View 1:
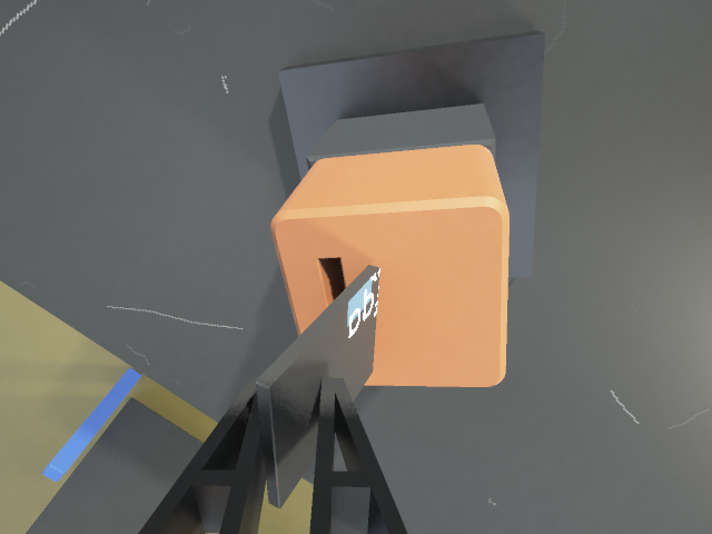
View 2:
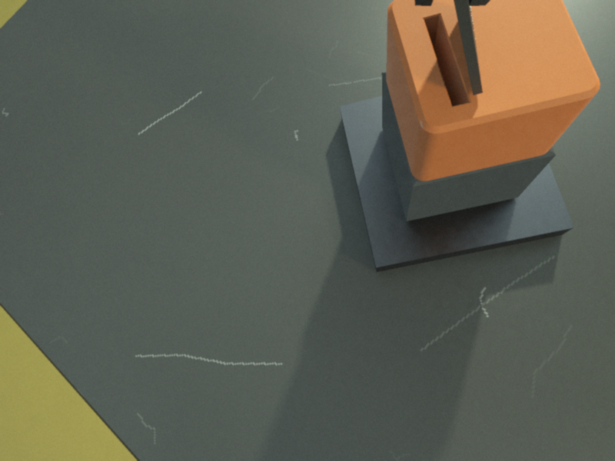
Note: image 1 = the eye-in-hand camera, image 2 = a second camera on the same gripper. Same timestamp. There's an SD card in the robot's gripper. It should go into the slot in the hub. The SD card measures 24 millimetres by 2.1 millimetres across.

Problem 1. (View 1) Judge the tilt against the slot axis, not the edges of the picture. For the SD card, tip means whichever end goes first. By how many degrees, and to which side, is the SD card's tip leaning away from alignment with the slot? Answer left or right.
17 degrees, right

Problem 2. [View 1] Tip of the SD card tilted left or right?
Right

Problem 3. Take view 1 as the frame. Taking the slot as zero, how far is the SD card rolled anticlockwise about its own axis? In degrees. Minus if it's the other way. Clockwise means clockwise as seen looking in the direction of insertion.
-10

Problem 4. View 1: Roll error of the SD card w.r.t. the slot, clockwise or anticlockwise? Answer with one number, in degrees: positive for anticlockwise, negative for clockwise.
-10

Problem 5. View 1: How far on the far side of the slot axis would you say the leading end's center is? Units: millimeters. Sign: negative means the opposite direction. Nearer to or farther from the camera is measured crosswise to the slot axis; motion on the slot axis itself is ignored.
-1.7
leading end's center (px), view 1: [371, 321]
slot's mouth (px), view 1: [340, 318]
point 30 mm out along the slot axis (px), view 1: [297, 454]
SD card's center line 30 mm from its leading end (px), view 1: [277, 440]
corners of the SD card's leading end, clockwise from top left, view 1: [369, 264], [380, 267], [373, 371], [363, 368]
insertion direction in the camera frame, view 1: [0.16, -0.51, 0.84]
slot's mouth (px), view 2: [445, 58]
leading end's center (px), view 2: [472, 51]
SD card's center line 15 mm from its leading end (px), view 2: [463, 4]
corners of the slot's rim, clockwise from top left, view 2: [423, 18], [439, 14], [469, 101], [452, 105]
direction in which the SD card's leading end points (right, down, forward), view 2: [0.46, 0.27, 0.85]
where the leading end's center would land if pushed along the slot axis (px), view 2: [471, 53]
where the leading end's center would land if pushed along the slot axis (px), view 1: [371, 319]
